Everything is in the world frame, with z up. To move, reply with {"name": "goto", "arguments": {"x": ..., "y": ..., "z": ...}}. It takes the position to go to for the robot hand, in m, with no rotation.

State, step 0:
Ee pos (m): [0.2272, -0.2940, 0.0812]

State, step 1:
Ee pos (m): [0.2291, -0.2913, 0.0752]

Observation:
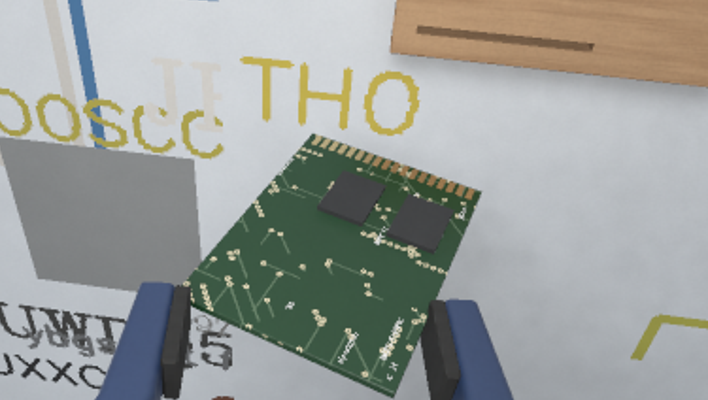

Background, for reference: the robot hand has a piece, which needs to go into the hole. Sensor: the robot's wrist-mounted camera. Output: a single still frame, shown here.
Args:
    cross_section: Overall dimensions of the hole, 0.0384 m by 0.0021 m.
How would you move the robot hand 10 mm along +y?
{"name": "goto", "arguments": {"x": 0.2291, "y": -0.2813, "z": 0.0752}}
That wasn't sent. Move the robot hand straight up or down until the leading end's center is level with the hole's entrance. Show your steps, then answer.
Now at [0.2291, -0.2913, 0.0752]
Move by [0.0000, 0.0000, -0.0250]
x: 0.2291 + 0.0000 = 0.2291
y: -0.2913 + 0.0000 = -0.2913
z: 0.0752 - 0.0250 = 0.0502
=> {"name": "goto", "arguments": {"x": 0.2291, "y": -0.2913, "z": 0.0502}}
